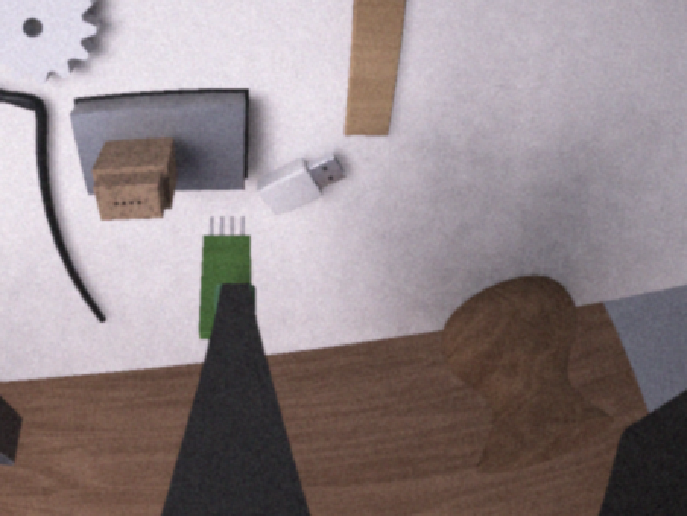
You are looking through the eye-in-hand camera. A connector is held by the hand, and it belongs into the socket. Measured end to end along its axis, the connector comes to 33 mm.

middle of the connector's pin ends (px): (227, 217)
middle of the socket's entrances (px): (128, 203)
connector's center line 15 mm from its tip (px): (226, 266)
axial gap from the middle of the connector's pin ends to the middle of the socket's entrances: 25.4 mm
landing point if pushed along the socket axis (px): (227, 166)
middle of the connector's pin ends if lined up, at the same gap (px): (112, 257)
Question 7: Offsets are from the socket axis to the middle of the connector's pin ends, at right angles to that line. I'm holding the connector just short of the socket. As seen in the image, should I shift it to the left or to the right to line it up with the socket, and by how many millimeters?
To the left, 28.0 mm
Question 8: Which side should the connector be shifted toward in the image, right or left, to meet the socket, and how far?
Left, 28.0 mm
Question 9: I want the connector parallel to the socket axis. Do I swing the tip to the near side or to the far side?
far side
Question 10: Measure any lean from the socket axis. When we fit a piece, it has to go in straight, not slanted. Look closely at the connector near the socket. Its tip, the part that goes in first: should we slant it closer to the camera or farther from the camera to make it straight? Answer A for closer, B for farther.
B
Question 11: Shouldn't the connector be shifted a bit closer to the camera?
No
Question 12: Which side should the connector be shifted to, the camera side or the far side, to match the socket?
The far side, 19.5 mm.
